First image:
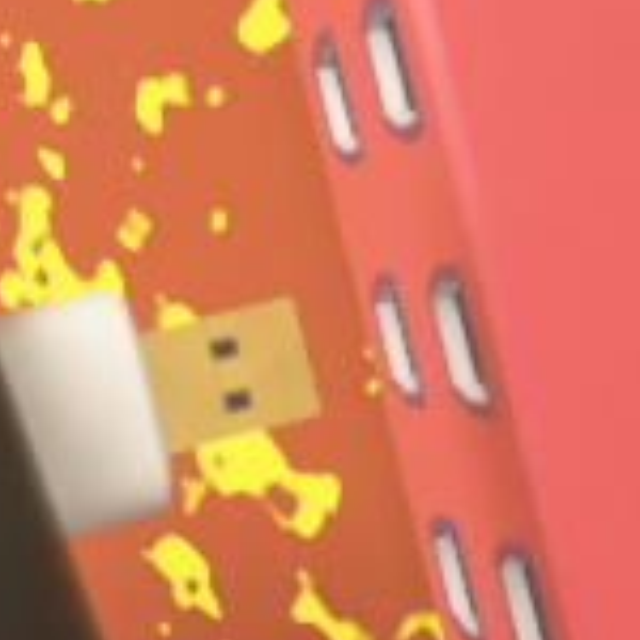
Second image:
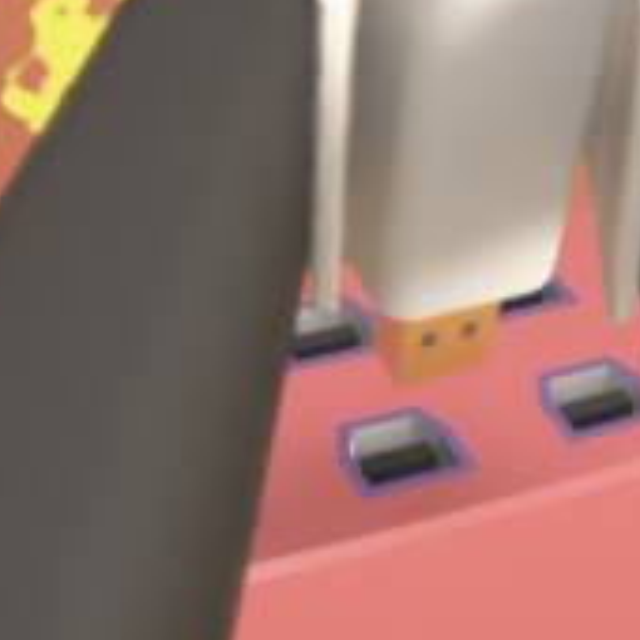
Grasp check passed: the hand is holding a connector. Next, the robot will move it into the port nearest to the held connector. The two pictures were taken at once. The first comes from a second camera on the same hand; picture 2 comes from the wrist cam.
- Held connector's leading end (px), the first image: (287, 357)
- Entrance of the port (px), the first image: (457, 341)
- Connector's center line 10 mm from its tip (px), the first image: (150, 393)
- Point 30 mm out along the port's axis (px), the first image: (20, 447)
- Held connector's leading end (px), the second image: (422, 345)
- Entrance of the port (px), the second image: (398, 449)
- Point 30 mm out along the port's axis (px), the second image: (403, 148)
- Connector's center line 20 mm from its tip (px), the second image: (454, 176)
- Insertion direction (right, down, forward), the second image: [-0.02, 0.91, 0.41]
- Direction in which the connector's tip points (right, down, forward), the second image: [-0.12, 0.78, 0.62]
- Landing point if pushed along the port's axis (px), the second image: (420, 448)
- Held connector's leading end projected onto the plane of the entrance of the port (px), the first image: (453, 316)

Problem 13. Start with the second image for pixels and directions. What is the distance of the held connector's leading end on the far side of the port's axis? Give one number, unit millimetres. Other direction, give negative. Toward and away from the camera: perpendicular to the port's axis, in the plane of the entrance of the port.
+0.2

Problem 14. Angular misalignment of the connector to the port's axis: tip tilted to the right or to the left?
Left

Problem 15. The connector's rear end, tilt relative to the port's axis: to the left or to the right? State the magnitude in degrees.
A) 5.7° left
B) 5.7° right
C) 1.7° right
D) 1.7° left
B

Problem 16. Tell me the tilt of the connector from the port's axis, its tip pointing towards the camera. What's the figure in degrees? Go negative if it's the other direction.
-13.9

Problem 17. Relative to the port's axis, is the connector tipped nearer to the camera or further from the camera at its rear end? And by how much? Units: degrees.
13.9° nearer
